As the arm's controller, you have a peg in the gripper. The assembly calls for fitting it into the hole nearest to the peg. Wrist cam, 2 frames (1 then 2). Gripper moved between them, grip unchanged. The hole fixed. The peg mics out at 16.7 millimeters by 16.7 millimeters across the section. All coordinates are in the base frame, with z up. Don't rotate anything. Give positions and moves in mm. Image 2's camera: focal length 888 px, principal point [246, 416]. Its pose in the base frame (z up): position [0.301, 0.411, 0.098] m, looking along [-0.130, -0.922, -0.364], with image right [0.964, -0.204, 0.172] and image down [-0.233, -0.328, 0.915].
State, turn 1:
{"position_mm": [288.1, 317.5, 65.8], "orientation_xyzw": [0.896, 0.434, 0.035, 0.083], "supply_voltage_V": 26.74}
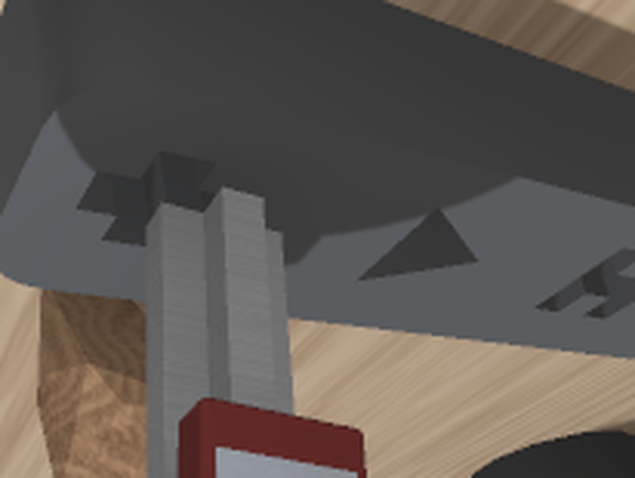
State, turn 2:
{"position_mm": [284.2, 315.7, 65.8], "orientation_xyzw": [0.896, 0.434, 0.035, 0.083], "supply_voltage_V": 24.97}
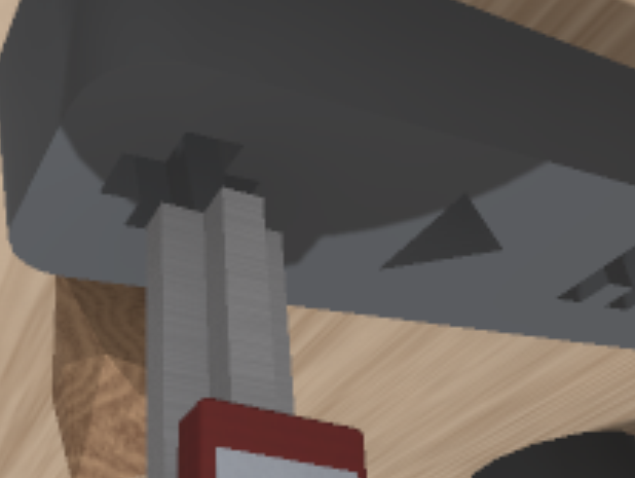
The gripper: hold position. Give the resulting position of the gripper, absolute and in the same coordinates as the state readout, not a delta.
[284.2, 315.7, 65.8]
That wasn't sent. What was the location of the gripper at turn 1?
[288.1, 317.5, 65.8]
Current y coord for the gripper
315.7
